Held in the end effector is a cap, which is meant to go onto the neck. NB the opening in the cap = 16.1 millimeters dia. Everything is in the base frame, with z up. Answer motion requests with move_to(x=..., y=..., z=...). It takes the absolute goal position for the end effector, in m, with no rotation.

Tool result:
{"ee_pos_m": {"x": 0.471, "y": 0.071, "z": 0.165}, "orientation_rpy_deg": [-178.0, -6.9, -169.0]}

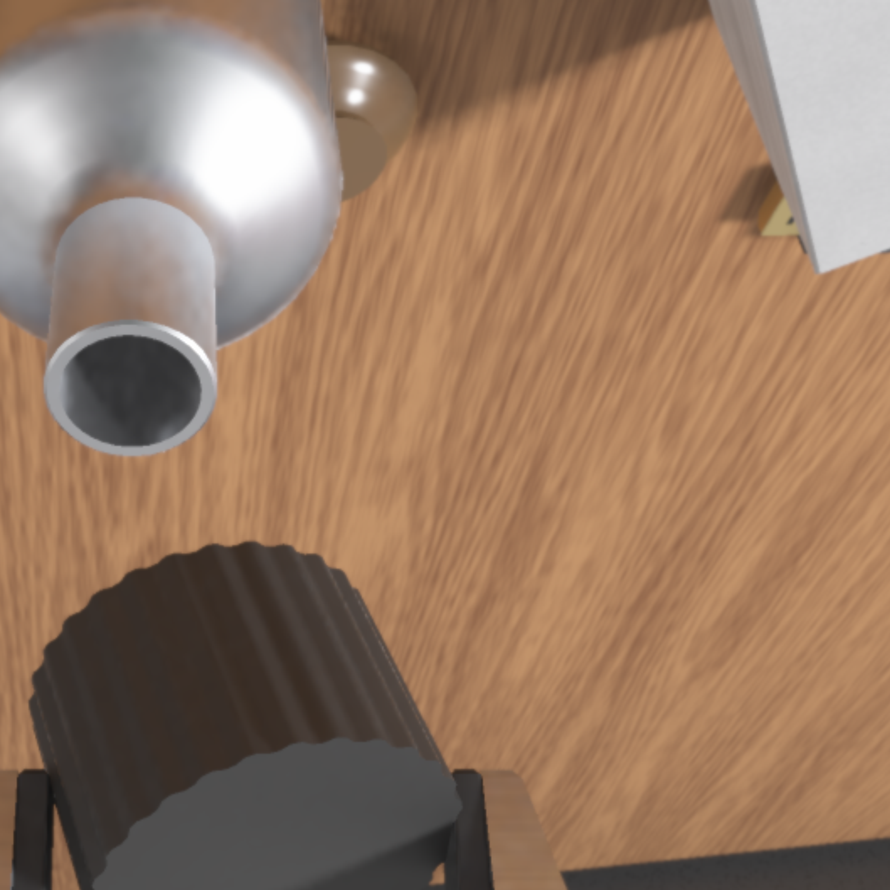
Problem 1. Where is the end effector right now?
{"x": 0.471, "y": 0.071, "z": 0.165}
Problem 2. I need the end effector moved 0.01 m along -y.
move_to(x=0.471, y=0.061, z=0.165)
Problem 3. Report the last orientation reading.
[-178.0, -6.9, -169.0]
